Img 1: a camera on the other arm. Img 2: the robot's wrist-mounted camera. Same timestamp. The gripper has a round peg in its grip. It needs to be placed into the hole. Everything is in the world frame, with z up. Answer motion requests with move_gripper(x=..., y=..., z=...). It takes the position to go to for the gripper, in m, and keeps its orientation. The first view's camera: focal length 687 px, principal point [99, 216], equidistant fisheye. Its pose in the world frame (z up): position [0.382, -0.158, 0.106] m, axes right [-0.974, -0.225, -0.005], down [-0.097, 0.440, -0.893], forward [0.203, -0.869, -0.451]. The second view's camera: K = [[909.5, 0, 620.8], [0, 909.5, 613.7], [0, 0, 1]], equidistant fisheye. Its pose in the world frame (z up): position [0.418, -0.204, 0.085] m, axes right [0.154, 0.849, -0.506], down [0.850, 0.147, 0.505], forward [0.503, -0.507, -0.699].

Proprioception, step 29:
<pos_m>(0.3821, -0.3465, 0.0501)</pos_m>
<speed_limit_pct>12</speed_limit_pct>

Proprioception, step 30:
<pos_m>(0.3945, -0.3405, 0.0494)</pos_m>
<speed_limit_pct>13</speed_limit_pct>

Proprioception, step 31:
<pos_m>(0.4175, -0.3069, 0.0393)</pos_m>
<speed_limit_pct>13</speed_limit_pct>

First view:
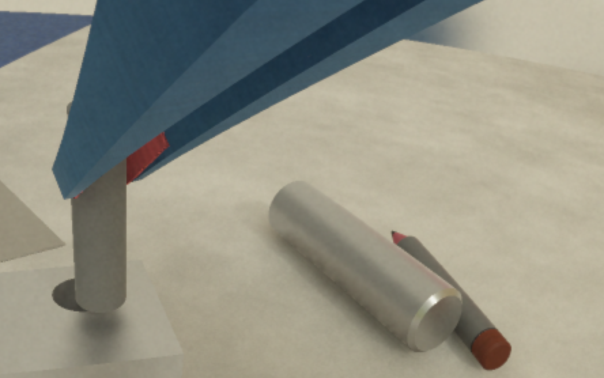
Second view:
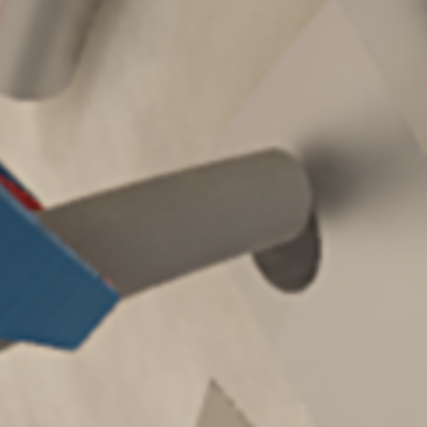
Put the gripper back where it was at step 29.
move_gripper(x=0.3821, y=-0.3465, z=0.0501)
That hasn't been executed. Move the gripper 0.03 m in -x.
move_gripper(x=0.3875, y=-0.3069, z=0.0393)
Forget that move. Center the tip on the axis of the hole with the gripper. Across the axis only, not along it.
move_gripper(x=0.4240, y=-0.3131, z=0.0393)
